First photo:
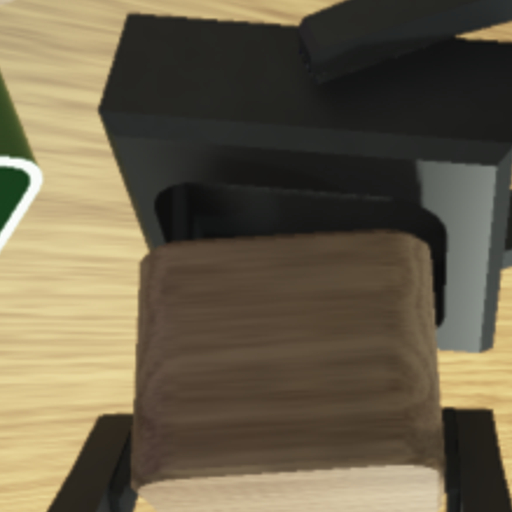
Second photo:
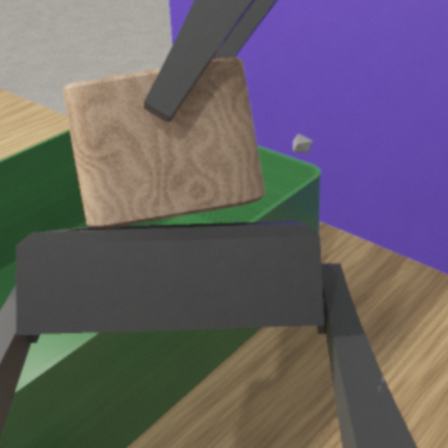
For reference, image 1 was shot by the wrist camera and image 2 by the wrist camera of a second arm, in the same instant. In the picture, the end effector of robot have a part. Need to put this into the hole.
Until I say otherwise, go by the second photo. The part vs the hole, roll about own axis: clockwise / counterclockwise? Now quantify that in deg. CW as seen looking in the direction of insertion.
0.0°
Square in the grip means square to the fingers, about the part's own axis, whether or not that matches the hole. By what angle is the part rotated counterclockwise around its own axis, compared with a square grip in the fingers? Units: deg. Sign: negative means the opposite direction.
0.2
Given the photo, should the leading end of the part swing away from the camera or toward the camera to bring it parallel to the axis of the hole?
toward
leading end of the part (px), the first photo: (294, 286)
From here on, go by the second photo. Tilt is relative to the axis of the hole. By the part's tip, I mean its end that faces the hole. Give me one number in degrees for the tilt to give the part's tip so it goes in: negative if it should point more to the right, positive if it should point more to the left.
+8.7°
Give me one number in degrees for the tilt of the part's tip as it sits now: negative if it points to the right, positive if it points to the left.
-8.7°
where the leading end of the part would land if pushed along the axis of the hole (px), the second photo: (182, 225)
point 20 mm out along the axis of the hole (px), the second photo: (167, 141)
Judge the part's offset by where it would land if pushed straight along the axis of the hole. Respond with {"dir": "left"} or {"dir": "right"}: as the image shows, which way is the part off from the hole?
{"dir": "right"}
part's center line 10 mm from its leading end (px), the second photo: (174, 162)
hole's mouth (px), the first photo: (307, 266)
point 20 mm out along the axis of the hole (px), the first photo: (286, 388)
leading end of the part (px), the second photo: (181, 203)
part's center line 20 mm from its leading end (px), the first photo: (296, 420)
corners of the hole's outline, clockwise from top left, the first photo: (143, 177), (448, 202), (443, 341), (191, 319)
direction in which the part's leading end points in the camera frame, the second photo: [0.17, 0.98, 0.06]
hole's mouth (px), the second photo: (169, 225)
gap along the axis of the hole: 0.0052 m
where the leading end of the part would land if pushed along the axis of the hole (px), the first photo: (299, 256)
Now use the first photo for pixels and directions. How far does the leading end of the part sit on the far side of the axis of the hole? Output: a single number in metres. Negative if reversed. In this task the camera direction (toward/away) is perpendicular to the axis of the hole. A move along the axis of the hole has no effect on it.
-0.0028
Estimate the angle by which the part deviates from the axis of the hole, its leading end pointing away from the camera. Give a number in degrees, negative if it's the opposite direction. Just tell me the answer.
-6.3
